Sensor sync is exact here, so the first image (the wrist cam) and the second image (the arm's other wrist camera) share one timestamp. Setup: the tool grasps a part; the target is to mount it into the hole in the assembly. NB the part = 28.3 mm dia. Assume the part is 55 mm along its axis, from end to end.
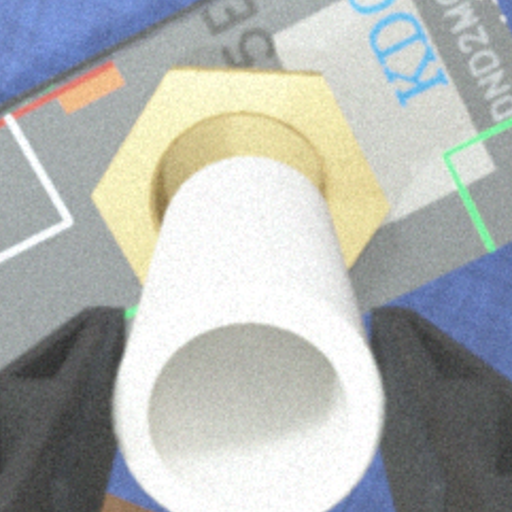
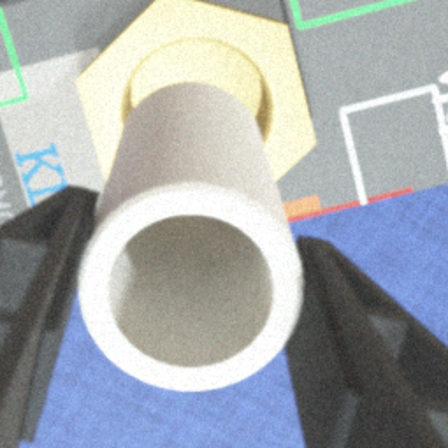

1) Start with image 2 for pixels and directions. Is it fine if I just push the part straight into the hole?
Yes. It's lined up and straight, so guide it straight in.
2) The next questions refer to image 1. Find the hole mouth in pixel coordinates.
[241, 201]
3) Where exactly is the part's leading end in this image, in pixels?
[248, 241]
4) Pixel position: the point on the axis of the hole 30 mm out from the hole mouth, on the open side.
[239, 257]
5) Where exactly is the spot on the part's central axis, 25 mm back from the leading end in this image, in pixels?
[248, 302]
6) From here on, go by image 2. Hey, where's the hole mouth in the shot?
[196, 112]
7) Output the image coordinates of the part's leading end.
[190, 150]
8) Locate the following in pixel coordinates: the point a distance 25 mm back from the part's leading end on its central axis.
[190, 200]
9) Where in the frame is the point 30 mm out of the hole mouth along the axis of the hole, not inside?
[198, 155]
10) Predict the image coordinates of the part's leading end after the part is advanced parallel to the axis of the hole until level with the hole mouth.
[190, 115]
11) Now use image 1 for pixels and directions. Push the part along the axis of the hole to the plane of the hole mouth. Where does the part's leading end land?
[248, 197]
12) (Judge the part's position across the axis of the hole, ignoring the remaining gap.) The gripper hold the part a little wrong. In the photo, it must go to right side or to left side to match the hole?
Left side
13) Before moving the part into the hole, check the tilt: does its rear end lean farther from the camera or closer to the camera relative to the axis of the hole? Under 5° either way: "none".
none
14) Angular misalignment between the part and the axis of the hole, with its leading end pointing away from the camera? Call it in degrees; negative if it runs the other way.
0
